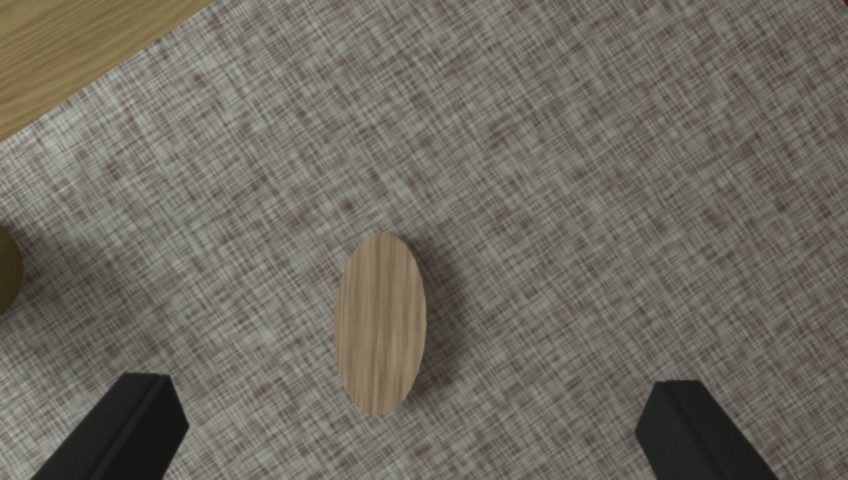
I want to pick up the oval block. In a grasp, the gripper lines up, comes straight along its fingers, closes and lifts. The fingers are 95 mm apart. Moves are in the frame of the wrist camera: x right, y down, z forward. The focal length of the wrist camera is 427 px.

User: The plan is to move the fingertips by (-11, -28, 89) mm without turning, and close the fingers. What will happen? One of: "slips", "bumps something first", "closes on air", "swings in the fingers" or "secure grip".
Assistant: closes on air

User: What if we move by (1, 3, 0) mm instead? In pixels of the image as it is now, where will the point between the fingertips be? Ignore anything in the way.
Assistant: (418, 417)
